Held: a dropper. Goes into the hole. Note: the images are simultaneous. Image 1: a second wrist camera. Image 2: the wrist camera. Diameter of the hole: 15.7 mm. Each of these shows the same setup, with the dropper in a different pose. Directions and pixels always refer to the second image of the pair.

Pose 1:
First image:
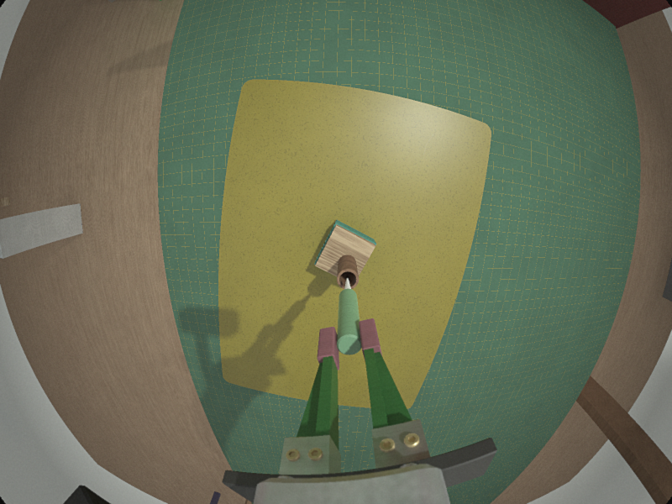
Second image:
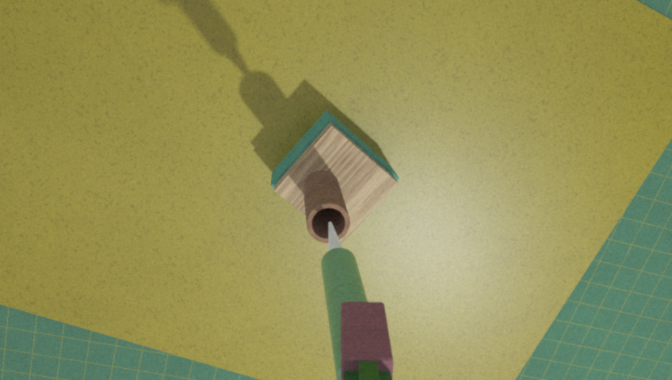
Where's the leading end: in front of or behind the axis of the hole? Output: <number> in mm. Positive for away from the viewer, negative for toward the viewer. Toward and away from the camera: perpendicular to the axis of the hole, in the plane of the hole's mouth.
-0.2
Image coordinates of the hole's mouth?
(328, 223)
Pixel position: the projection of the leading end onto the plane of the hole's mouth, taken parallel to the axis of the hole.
(330, 222)

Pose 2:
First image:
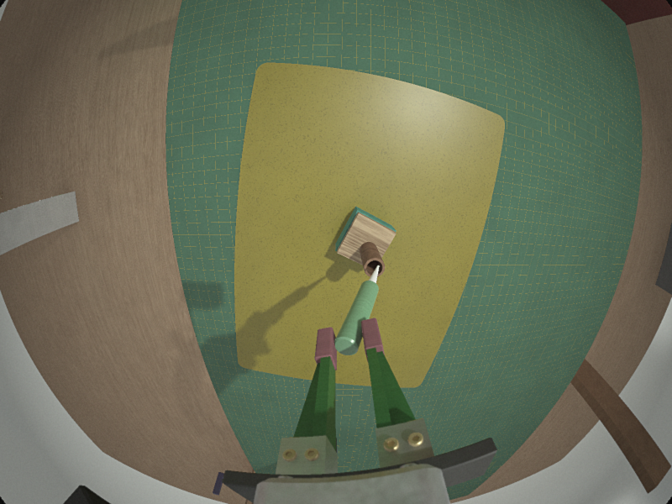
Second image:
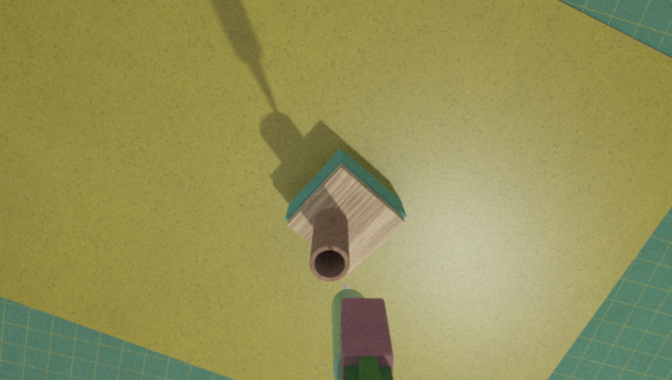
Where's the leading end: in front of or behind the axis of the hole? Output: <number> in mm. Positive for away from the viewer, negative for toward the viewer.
3.0
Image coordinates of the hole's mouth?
(329, 264)
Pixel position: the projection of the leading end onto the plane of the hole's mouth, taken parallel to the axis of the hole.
(344, 269)

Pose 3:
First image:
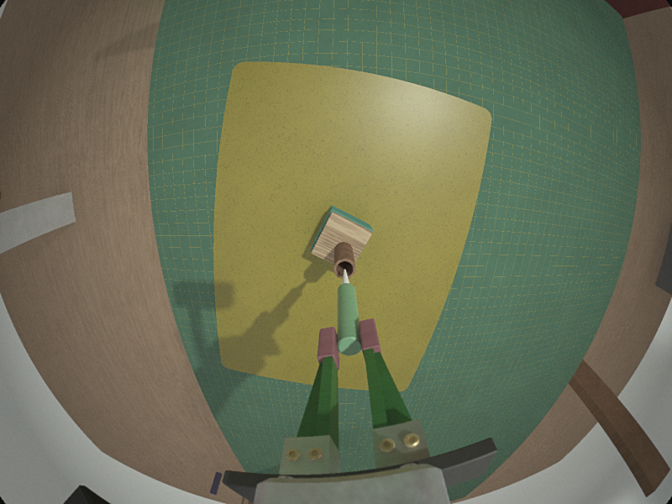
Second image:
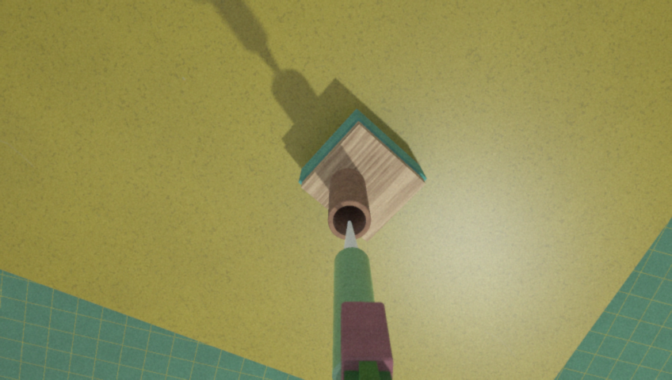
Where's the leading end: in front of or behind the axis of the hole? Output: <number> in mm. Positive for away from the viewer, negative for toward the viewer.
0.0
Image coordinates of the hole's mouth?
(349, 220)
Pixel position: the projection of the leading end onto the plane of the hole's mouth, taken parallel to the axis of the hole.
(349, 220)

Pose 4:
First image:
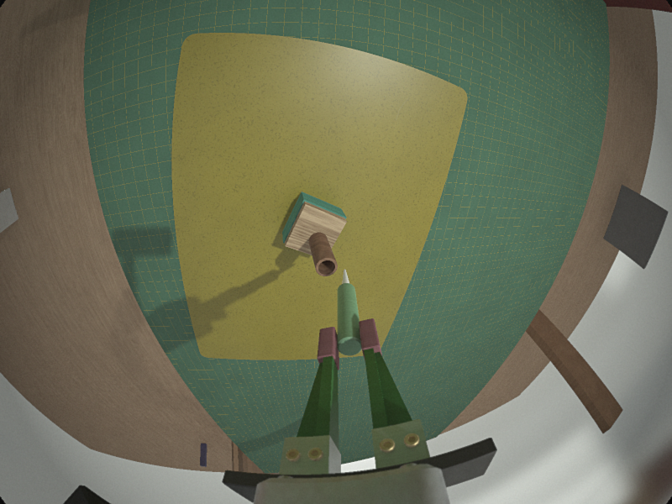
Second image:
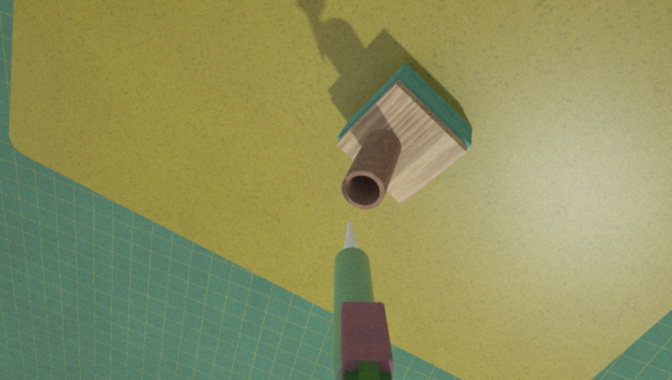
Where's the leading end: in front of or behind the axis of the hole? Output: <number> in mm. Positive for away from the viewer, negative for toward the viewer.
15.8
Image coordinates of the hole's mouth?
(362, 190)
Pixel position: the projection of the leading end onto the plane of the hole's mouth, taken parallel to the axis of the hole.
(352, 217)
